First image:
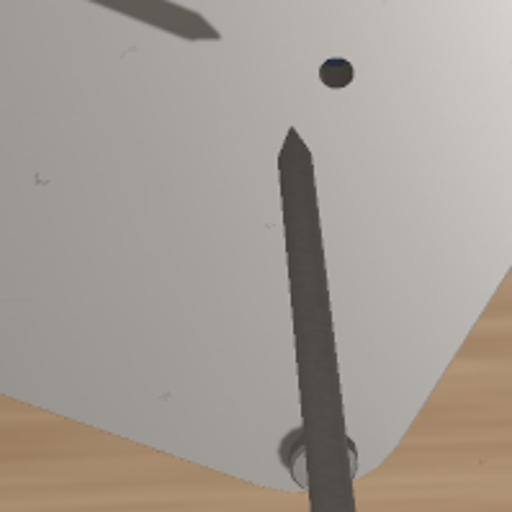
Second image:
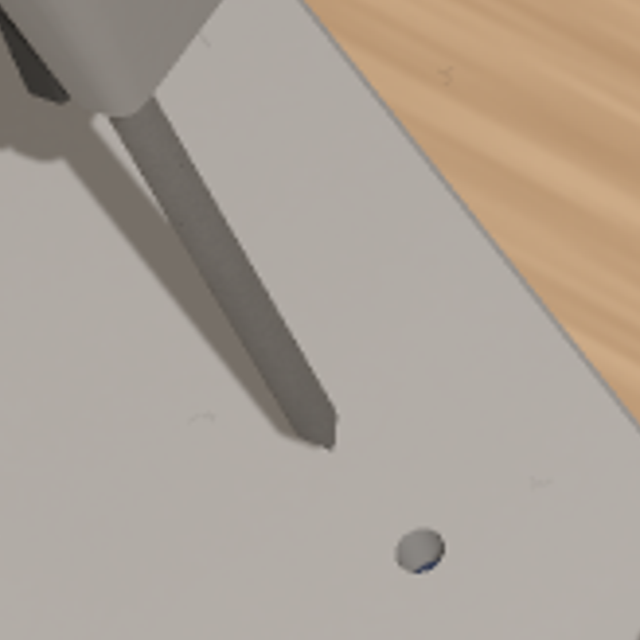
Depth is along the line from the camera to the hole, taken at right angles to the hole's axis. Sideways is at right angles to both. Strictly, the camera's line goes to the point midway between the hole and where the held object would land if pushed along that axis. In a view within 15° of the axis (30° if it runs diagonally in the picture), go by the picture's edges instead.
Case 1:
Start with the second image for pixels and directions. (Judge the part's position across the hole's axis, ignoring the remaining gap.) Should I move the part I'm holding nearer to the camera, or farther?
I should move it nearer.

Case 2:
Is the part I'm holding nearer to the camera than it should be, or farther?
It's farther than it should be.

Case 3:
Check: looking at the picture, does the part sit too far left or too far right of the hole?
Too far left

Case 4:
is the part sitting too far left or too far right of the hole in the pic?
too far left

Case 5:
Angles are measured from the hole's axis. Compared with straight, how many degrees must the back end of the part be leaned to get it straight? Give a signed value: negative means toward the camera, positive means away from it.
+6.3°
